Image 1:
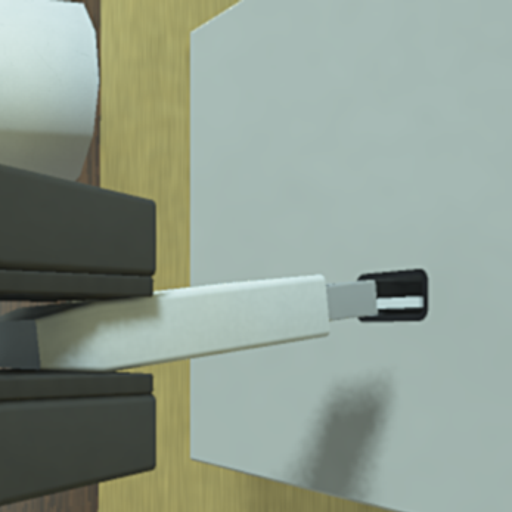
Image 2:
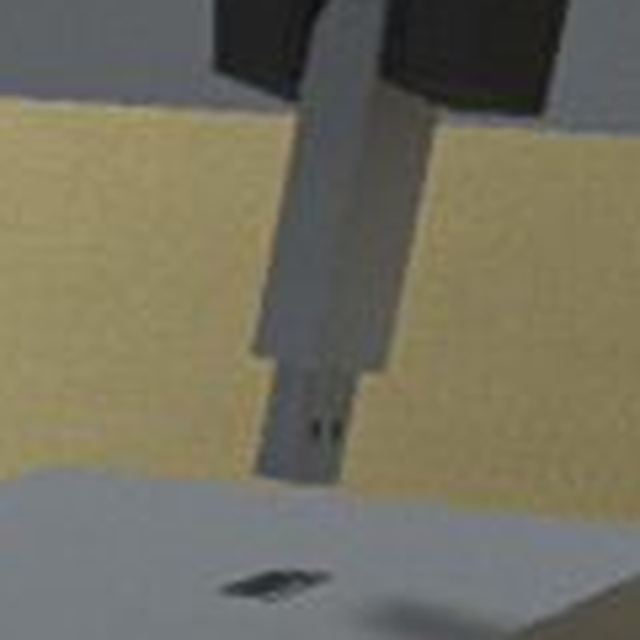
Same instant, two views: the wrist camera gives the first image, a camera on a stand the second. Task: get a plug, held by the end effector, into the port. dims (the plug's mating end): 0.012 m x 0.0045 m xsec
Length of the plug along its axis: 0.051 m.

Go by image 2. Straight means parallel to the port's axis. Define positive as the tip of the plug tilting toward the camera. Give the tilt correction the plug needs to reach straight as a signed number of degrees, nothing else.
-4.9
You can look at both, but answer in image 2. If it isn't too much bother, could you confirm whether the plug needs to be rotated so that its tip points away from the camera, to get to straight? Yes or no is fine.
Yes
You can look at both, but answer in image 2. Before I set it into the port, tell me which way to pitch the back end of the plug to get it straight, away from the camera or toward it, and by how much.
Toward the camera by 4.9°
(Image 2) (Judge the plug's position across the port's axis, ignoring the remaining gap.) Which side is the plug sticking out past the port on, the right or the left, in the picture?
right
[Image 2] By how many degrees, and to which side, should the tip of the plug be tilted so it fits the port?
9.8° to the right
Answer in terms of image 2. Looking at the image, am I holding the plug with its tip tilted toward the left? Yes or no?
Yes
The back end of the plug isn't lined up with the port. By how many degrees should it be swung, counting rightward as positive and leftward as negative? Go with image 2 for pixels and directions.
-9.8°
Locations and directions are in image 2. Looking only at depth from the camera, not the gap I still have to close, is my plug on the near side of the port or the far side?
It's on the far side.
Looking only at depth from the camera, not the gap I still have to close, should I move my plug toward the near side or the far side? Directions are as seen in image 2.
Toward the near side.
